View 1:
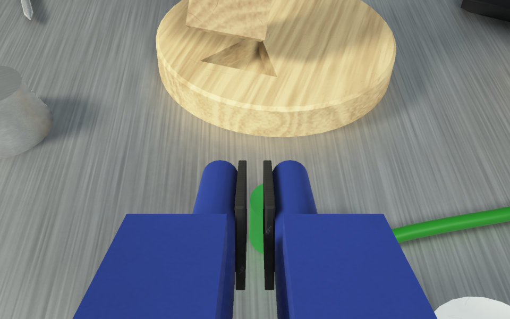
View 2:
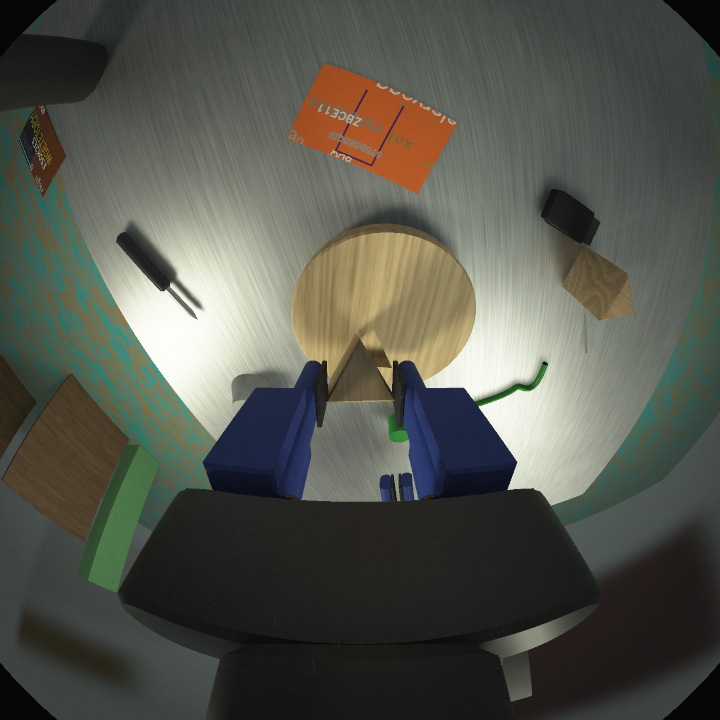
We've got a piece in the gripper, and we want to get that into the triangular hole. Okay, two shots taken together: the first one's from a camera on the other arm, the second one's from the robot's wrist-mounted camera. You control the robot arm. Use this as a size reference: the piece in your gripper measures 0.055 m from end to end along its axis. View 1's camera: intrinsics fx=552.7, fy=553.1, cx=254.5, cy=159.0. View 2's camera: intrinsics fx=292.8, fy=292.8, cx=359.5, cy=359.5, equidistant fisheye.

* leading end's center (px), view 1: (228, 34)
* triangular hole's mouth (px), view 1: (245, 56)
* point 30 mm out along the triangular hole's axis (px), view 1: (246, 2)
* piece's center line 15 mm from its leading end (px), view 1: (233, 3)
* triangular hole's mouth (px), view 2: (367, 353)
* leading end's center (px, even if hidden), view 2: (356, 364)
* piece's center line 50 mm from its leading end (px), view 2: (360, 380)
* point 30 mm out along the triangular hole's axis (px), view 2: (368, 381)
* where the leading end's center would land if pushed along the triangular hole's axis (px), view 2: (356, 354)
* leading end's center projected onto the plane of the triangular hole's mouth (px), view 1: (229, 54)
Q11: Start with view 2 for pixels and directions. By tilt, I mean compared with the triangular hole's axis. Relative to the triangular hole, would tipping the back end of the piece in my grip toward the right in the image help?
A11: No
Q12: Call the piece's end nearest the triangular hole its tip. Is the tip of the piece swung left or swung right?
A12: It's swung left.
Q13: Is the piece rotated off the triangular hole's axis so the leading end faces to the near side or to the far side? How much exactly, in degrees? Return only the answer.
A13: far side, 31 deg
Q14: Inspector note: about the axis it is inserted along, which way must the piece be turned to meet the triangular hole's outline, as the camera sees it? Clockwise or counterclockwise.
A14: clockwise
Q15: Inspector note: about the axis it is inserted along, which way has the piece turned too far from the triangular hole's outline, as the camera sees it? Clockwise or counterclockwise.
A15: counterclockwise
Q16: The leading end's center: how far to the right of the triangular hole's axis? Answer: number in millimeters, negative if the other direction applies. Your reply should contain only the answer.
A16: -8.4
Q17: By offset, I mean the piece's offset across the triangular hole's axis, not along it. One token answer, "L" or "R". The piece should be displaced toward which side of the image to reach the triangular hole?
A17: R
